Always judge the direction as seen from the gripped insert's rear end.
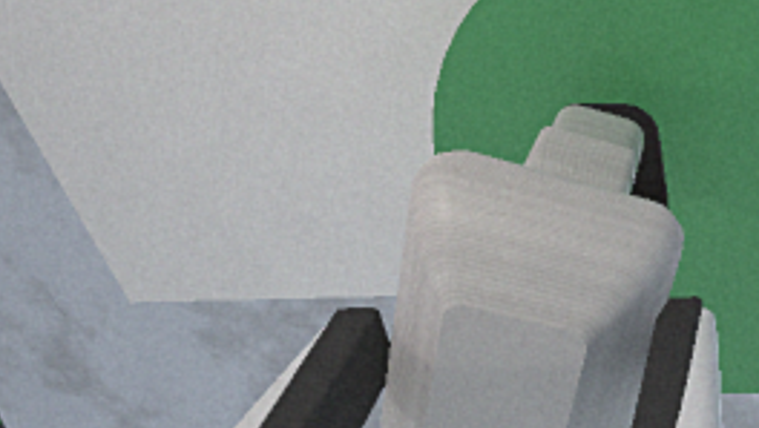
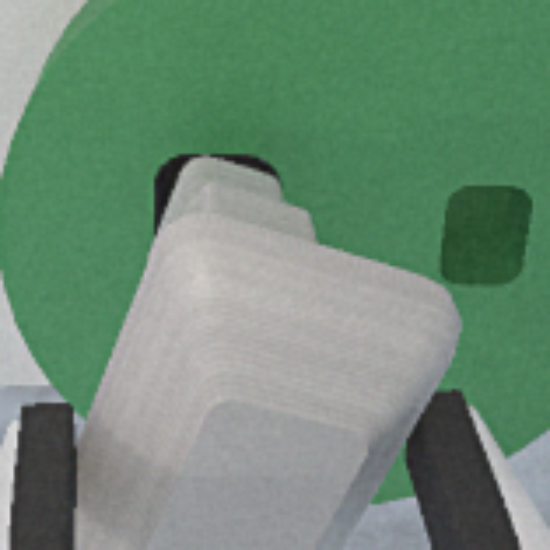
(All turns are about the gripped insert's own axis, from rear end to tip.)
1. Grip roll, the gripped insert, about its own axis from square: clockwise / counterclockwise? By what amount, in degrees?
Clockwise, 20°

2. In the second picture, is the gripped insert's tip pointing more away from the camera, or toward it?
Away

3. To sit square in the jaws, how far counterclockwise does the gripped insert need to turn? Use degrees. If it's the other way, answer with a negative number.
+20
